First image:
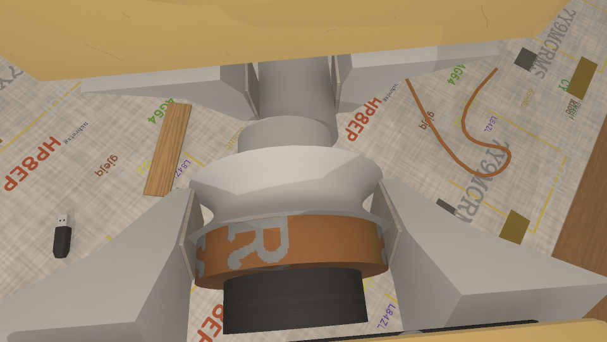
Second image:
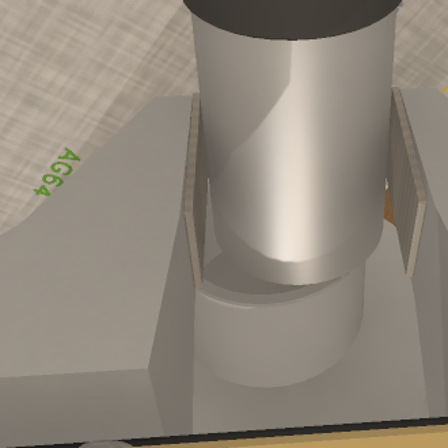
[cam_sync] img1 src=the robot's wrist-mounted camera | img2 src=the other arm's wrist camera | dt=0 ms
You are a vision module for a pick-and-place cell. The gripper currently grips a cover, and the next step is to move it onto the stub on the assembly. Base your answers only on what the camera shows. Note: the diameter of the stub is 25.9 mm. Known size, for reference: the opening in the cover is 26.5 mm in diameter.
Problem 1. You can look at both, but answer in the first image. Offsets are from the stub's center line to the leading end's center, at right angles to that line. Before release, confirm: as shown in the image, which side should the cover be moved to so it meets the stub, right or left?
Right
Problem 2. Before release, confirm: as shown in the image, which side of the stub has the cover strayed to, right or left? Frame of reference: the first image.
Left
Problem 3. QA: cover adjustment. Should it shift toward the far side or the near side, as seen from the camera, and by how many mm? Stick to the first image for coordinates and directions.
Far side, 0.6 mm
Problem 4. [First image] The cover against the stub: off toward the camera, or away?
toward the camera
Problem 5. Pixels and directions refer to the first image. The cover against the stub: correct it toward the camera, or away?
away
